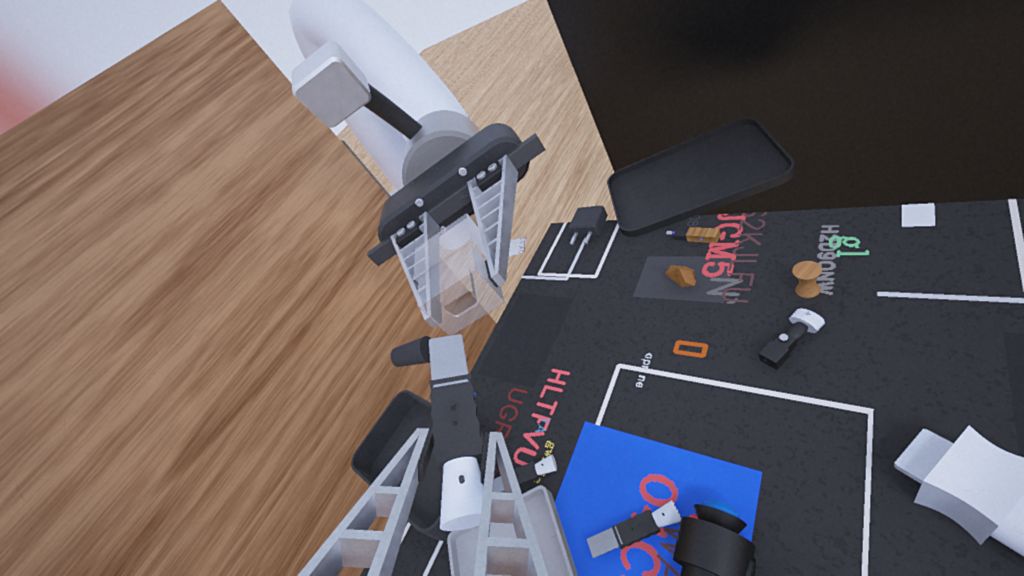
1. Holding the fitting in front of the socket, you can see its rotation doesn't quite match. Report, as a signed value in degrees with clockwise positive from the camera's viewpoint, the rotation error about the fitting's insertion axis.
+31 degrees
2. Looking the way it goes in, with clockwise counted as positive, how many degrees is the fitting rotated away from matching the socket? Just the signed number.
+31
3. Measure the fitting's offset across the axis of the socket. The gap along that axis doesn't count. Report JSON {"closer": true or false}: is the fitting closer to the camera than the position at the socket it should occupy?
{"closer": false}
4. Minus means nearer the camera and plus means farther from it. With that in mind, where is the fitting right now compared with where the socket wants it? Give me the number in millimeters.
+2 mm
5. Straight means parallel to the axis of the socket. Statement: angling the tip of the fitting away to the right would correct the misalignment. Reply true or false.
true
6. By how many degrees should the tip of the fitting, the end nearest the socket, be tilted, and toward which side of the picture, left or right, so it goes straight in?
2° to the right
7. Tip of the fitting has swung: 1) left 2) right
1
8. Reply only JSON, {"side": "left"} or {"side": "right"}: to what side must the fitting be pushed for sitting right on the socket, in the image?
{"side": "right"}
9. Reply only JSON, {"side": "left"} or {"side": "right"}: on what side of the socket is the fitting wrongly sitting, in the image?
{"side": "left"}
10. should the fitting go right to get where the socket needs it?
yes
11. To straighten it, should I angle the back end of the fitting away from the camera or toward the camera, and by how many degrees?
Toward the camera, 3 degrees
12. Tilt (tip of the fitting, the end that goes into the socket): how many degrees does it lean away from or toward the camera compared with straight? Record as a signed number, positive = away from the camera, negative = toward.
-3°
